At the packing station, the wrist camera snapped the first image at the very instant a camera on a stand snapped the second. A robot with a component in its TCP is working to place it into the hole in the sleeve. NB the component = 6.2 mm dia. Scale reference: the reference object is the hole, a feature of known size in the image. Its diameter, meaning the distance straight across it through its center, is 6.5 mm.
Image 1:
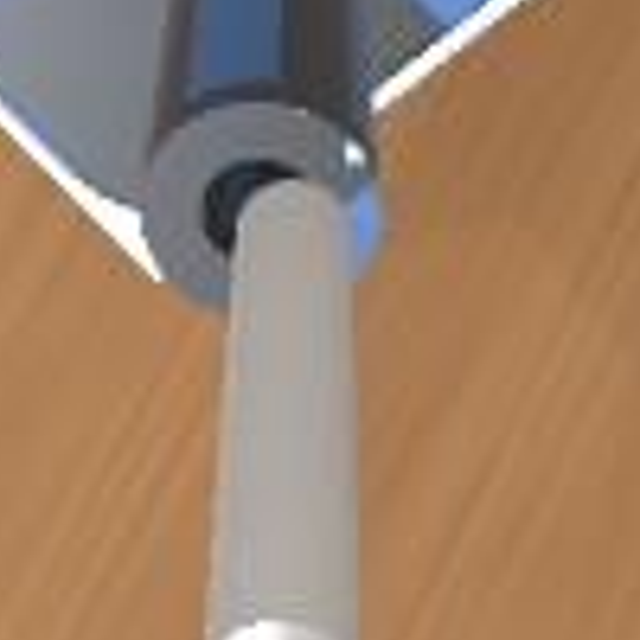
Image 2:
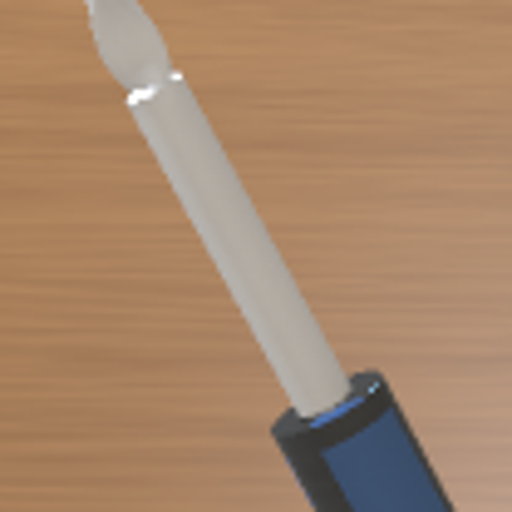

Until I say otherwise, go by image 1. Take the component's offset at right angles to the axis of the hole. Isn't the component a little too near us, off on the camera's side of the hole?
No

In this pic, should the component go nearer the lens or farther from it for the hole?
Nearer

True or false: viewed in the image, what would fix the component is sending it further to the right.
False

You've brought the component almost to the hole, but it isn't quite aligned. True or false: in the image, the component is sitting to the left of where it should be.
False

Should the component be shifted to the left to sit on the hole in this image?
Yes
